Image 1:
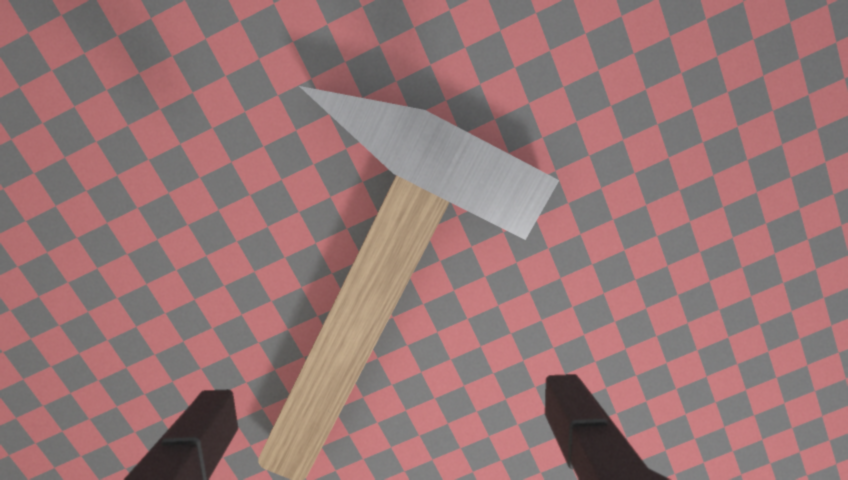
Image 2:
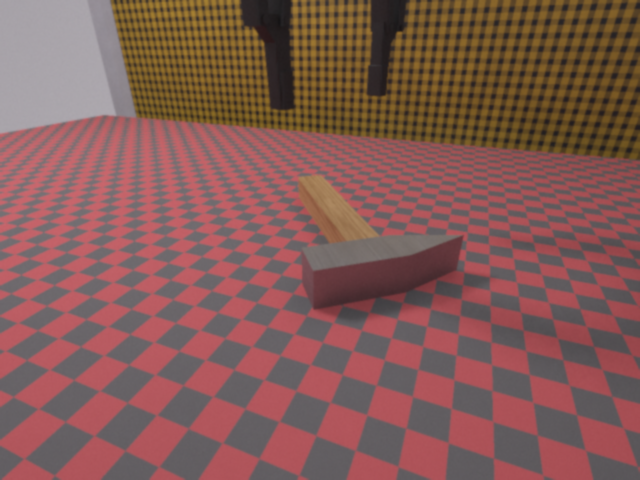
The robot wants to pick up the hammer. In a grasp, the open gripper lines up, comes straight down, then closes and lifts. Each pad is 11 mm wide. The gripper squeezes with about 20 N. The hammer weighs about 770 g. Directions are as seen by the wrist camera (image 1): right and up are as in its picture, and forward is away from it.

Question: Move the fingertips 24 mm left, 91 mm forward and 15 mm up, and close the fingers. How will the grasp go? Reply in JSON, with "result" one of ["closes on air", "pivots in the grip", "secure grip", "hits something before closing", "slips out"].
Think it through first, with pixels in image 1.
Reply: Open fingertips: (261, 311) and (446, 303)
Their height above the table: 27 mm
Way in: clear.
Between the pads: nothing. They close 4 mm short of it.
Answer: {"result": "closes on air"}

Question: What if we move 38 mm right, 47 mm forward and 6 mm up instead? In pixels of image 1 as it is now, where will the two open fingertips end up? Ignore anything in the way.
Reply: (380, 352) and (610, 342)

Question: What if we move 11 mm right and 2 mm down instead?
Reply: (275, 416) and (582, 403)

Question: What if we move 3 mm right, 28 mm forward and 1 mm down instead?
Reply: (277, 384) and (532, 373)

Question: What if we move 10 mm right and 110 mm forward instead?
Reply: (339, 333) and (510, 326)

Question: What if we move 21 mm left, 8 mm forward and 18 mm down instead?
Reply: (178, 458) and (469, 445)

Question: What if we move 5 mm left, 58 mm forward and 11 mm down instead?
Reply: (280, 385) and (496, 376)
